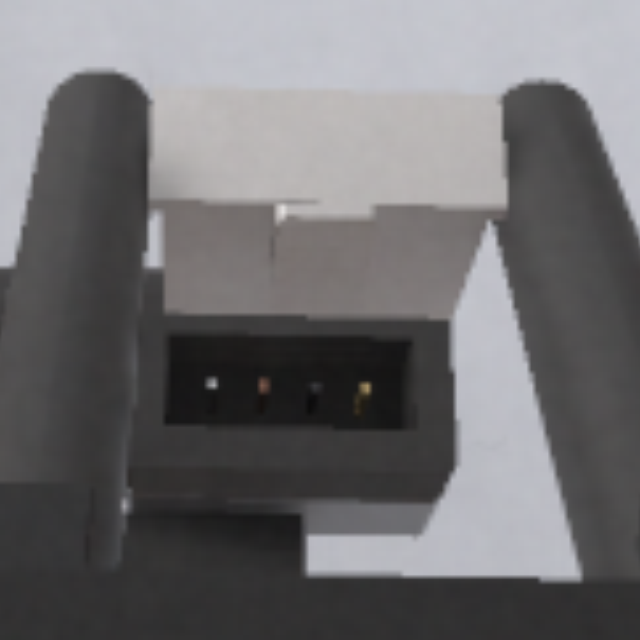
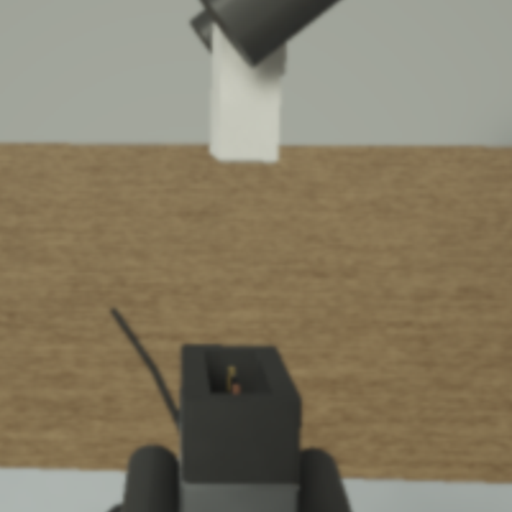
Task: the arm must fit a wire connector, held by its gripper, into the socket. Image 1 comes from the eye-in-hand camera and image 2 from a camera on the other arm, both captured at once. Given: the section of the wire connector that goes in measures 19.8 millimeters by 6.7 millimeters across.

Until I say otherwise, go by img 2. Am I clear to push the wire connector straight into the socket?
Yes. It's lined up and straight, so guide it straight in.
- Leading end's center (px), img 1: [308, 269]
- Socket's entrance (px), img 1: [290, 380]
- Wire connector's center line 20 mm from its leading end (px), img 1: [325, 159]
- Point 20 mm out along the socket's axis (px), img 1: [302, 302]
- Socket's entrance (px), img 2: [235, 370]
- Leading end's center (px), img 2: [241, 158]
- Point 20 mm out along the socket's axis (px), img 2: [239, 216]
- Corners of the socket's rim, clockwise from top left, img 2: [203, 349], [255, 350], [273, 394], [210, 393]
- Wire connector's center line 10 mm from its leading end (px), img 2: [243, 77]
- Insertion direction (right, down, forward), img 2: [-0.02, 0.99, 0.15]
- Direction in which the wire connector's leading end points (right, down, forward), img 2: [-0.02, 0.99, 0.15]
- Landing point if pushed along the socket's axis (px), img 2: [235, 370]
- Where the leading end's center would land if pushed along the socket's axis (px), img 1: [290, 380]

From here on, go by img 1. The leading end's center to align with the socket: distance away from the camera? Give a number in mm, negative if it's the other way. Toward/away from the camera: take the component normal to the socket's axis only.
0.0
